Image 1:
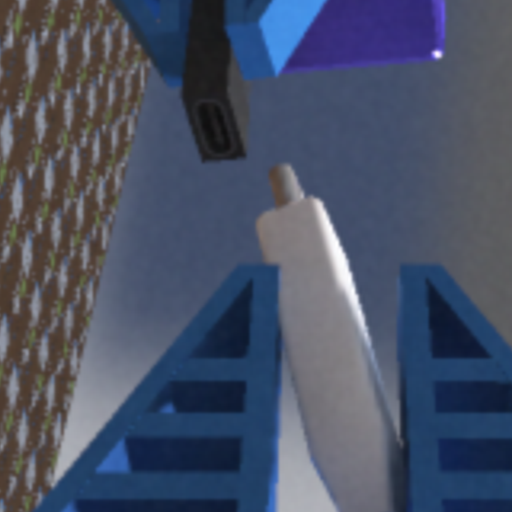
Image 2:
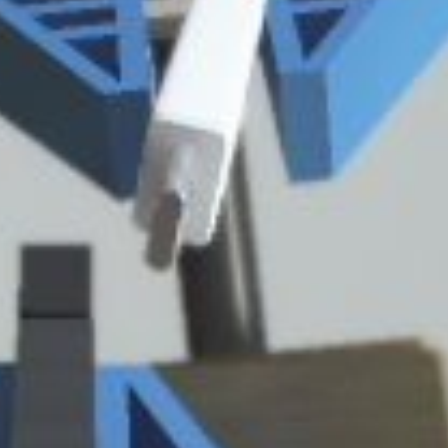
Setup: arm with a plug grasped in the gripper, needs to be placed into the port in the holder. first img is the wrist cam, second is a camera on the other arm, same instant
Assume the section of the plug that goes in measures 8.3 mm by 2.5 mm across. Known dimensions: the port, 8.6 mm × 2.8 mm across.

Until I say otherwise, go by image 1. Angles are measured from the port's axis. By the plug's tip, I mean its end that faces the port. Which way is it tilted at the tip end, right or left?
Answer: left

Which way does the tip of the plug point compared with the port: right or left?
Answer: Left

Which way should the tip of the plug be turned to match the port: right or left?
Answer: Right

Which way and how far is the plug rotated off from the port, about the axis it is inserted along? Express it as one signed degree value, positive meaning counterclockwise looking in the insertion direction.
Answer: +7°

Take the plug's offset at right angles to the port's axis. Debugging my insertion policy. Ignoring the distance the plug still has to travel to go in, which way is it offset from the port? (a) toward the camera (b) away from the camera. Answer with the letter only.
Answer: a

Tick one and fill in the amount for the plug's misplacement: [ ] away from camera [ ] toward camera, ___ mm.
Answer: Toward camera, 2.1 mm

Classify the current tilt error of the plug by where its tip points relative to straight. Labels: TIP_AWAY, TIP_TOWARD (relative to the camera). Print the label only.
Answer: TIP_AWAY

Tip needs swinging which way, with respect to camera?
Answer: Toward the camera.

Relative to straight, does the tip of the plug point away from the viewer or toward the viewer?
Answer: away

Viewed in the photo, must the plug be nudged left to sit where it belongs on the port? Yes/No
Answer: Yes

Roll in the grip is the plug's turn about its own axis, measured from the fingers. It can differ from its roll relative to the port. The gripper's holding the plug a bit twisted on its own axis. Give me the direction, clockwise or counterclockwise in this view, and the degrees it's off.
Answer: Counterclockwise, 15°
